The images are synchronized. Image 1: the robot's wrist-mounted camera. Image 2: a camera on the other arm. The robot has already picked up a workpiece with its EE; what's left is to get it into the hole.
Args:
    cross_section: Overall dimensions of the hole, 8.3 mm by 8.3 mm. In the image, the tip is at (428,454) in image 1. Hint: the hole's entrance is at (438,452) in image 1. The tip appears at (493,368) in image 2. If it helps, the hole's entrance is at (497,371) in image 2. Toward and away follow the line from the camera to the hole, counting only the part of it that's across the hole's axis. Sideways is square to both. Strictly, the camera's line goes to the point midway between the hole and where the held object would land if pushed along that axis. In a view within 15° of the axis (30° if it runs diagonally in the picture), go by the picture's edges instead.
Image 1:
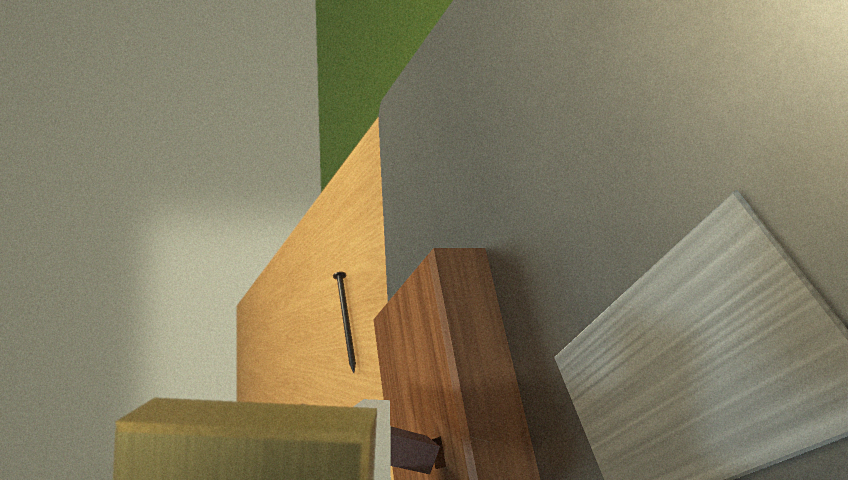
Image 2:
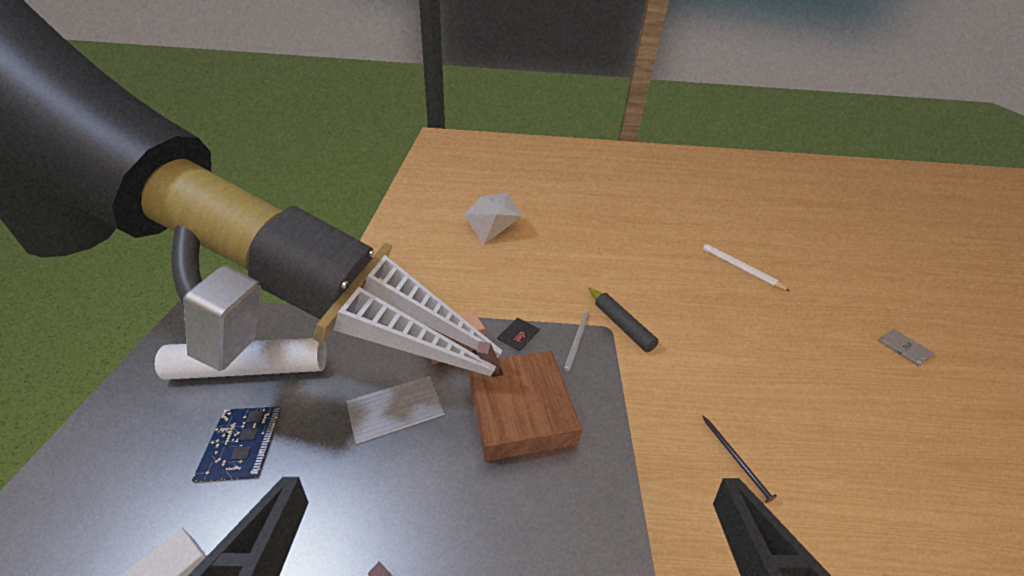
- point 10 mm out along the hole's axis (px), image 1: (406,458)
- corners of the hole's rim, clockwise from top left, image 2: (490,368), (501,366), (503,375), (492,377)
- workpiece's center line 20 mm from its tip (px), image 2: (489,358)
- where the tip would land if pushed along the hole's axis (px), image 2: (493,372)
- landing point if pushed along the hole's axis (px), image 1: (441,452)
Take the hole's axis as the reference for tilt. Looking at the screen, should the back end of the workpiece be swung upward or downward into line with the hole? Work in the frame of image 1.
downward
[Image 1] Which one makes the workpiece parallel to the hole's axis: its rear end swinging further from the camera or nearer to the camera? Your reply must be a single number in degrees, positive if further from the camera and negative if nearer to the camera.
+14
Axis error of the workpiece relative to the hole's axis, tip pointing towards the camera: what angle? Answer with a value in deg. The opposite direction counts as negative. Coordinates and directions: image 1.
-14
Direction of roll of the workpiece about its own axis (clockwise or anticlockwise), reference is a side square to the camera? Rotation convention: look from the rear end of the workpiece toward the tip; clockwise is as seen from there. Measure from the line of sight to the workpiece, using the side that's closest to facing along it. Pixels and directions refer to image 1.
clockwise
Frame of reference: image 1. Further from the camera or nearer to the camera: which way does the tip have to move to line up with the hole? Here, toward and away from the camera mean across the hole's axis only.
further
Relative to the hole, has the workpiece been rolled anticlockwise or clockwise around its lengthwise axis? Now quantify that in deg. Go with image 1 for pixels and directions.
28 deg clockwise
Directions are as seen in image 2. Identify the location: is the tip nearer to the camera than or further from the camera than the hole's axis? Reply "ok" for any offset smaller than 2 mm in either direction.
ok
